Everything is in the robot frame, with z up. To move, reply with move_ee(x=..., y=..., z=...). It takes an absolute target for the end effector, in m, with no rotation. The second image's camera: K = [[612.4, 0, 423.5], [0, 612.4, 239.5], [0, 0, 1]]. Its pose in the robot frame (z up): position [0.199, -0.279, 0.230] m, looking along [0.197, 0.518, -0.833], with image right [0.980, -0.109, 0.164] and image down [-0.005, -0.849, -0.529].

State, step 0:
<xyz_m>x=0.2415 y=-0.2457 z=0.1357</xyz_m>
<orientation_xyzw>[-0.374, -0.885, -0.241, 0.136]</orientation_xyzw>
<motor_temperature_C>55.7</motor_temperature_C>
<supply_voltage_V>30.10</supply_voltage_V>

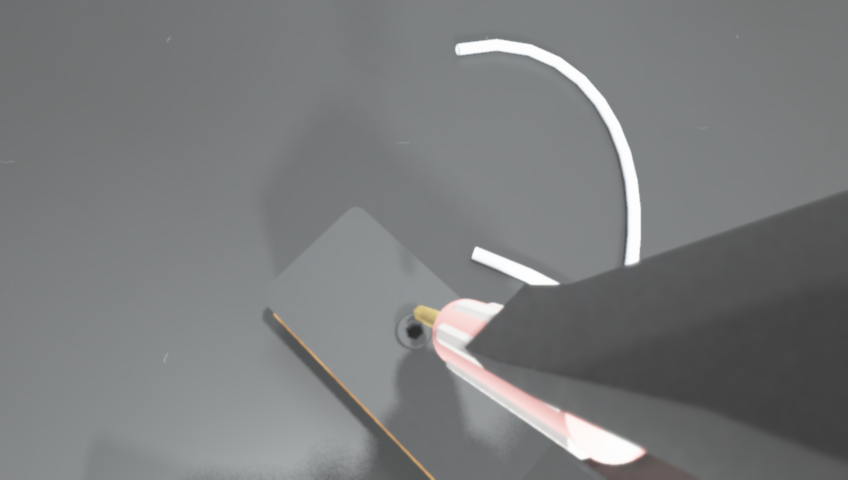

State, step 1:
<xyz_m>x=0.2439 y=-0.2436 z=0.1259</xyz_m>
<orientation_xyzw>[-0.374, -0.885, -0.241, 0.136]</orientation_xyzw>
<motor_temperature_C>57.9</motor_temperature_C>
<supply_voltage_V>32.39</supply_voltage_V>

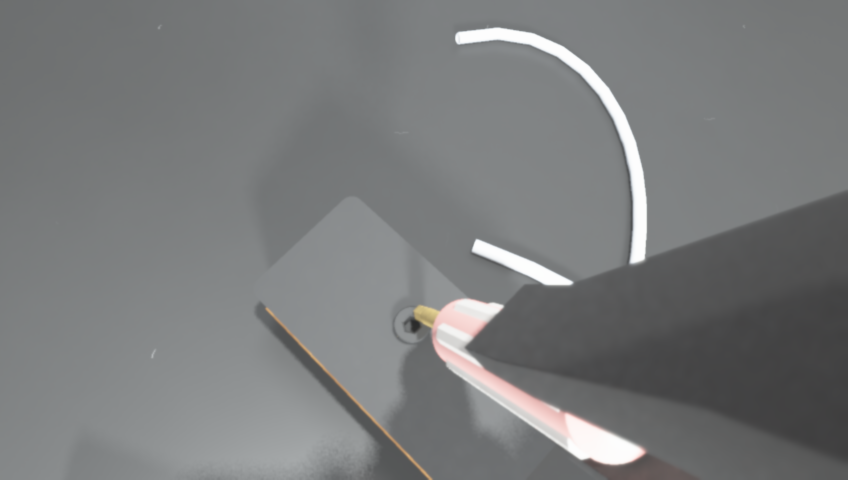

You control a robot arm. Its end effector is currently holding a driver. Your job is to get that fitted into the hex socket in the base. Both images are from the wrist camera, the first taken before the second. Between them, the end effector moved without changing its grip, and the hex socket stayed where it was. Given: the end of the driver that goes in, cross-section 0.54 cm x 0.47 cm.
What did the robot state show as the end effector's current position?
x=0.2439 y=-0.2436 z=0.1259
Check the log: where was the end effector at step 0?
x=0.2415 y=-0.2457 z=0.1357
